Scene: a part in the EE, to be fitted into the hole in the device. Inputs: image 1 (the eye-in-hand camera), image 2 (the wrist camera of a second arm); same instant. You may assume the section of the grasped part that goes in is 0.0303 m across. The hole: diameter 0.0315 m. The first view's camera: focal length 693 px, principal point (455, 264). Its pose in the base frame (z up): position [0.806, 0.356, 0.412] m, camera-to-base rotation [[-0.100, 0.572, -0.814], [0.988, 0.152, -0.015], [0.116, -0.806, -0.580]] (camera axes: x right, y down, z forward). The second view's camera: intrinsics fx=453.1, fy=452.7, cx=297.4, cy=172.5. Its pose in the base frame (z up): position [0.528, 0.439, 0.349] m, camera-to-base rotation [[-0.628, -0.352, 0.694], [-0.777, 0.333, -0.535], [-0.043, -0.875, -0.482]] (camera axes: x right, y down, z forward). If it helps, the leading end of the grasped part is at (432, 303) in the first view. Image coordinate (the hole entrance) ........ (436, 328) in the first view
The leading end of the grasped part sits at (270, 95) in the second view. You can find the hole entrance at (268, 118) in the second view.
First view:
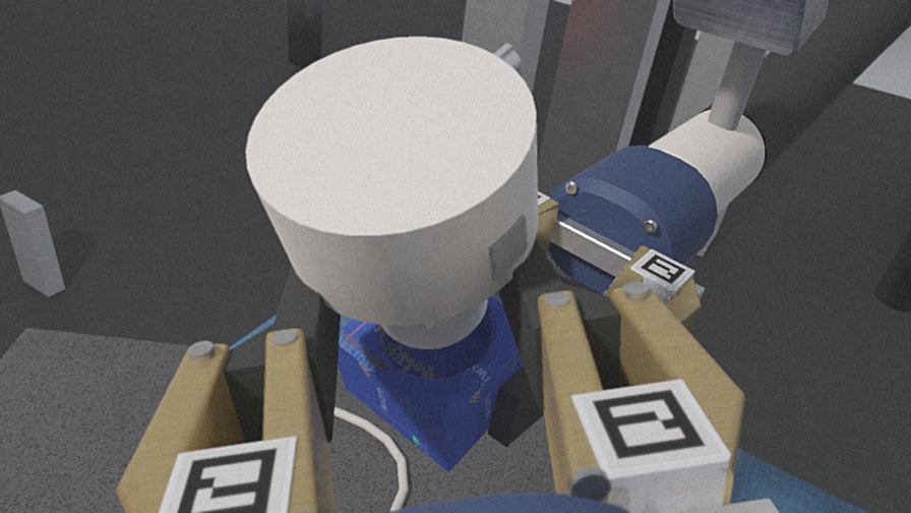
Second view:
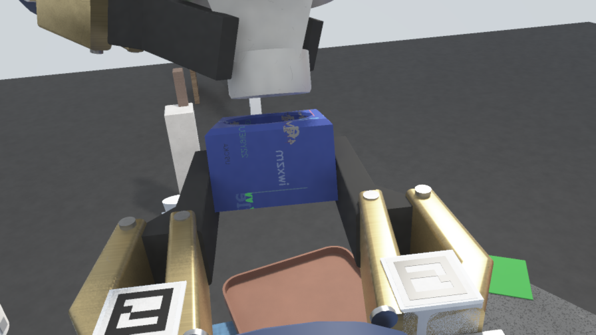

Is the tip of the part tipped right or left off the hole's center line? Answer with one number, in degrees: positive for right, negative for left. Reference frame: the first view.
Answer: 4

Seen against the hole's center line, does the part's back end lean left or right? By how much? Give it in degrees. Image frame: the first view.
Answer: 4 degrees left
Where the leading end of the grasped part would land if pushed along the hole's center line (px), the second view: (272, 117)
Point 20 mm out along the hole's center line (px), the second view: (262, 63)

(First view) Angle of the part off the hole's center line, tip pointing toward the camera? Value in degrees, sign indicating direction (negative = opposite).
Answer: -3

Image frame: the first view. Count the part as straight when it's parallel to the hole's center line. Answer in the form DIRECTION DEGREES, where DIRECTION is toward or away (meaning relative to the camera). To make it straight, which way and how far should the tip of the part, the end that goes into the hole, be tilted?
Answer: toward 3
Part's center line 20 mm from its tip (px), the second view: (265, 39)
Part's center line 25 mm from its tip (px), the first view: (418, 244)
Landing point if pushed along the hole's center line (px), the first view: (434, 321)
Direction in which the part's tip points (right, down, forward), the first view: [0.11, 0.61, 0.79]

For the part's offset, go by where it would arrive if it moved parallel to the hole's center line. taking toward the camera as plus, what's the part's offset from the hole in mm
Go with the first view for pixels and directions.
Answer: -2 mm
